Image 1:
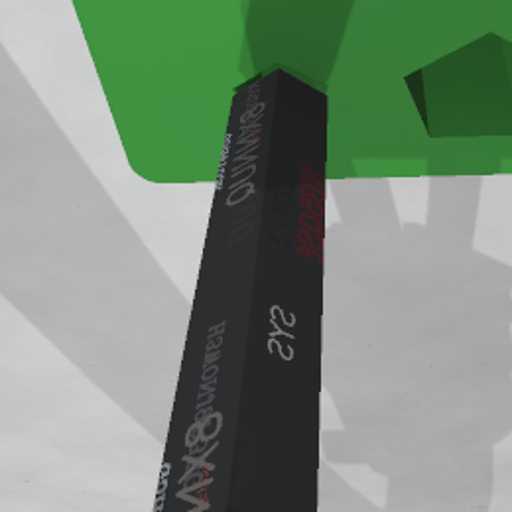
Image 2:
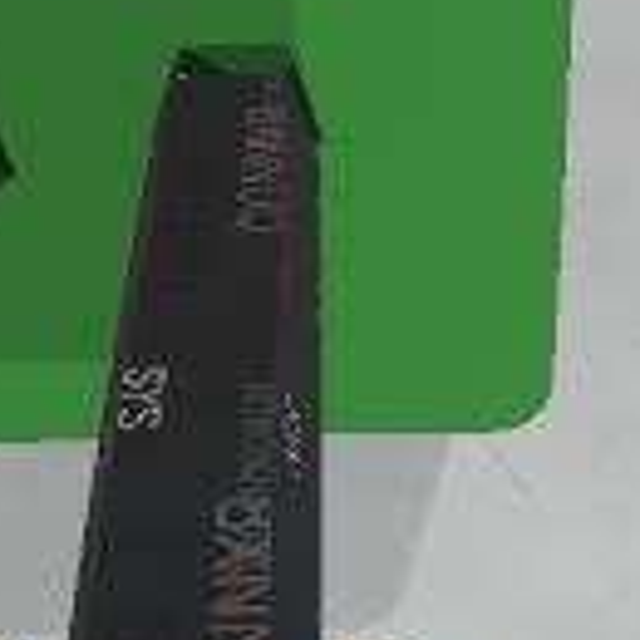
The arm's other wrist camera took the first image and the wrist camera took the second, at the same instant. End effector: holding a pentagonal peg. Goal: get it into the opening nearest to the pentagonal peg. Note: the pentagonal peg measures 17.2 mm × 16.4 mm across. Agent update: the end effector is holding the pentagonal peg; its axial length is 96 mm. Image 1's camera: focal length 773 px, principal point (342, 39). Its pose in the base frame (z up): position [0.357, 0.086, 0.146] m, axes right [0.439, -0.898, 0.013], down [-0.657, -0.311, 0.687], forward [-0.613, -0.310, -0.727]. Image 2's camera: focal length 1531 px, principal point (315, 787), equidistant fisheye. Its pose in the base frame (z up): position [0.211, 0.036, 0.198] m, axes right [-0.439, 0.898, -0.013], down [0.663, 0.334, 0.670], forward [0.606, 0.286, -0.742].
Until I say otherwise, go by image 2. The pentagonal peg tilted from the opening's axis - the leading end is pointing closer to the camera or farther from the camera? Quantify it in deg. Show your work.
If it were straight, the pentagonal peg would be seen about 18° from end-on
It's seen about 28° from end-on
Its back end leans 28 - 18 = 10° farther from the camera, so its leading end points closer to the camera
=> 10 degrees closer

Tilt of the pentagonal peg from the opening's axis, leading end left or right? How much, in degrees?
3 degrees left
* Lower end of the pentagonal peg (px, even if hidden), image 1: (281, 104)
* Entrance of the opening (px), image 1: (282, 98)
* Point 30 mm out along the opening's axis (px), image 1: (274, 238)
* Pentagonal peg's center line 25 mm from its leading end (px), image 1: (271, 203)
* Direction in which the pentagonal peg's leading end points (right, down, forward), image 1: [0.00, -0.55, 0.83]
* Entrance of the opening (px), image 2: (233, 117)
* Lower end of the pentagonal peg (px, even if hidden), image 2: (232, 134)
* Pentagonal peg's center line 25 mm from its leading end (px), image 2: (220, 268)
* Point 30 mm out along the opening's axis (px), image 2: (211, 223)
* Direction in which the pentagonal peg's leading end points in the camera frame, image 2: [0.00, -0.79, 0.62]
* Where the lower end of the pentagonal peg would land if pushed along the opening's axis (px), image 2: (234, 127)
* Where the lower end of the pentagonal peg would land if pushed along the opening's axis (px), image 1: (282, 94)
